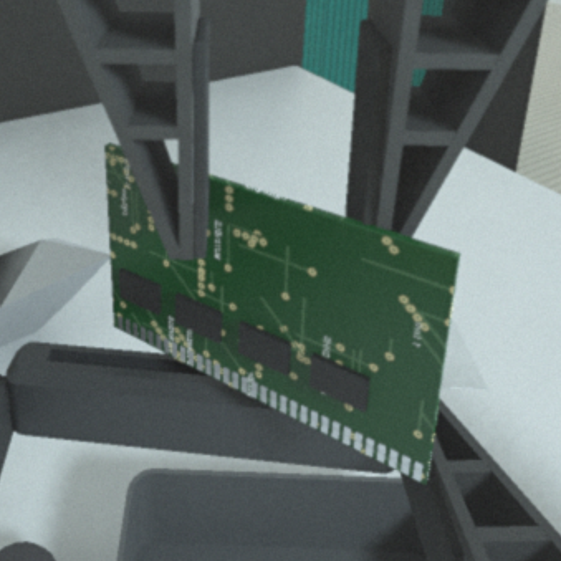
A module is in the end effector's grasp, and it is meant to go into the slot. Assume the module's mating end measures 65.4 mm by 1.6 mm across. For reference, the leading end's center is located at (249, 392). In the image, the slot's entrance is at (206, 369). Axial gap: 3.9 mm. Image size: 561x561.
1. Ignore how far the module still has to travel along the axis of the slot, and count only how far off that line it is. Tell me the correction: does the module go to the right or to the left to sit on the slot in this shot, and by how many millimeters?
To the left, 8.7 millimeters
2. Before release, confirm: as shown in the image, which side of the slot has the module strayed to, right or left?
Right
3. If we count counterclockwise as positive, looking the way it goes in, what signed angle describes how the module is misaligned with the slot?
-26°
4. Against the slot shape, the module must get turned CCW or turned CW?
CCW
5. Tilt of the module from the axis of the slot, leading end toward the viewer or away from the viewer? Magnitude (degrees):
0°
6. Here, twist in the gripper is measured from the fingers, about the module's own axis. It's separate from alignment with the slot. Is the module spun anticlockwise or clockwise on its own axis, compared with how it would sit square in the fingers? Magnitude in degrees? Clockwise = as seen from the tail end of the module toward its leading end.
30° clockwise
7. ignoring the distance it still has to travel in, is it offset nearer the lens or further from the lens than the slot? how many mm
nearer the lens, 9.1 mm
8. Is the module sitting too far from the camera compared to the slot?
No
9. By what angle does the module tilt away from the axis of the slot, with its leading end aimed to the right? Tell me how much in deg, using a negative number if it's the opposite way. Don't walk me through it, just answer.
0
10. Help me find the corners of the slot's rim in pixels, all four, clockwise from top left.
(51, 348), (371, 378), (373, 391), (45, 360)
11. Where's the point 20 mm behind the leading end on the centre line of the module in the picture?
(252, 305)
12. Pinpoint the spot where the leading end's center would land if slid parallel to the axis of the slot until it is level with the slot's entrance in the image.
(249, 408)
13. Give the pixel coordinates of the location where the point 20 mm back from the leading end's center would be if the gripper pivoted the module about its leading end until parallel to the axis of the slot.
(252, 305)
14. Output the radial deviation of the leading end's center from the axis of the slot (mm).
12.6
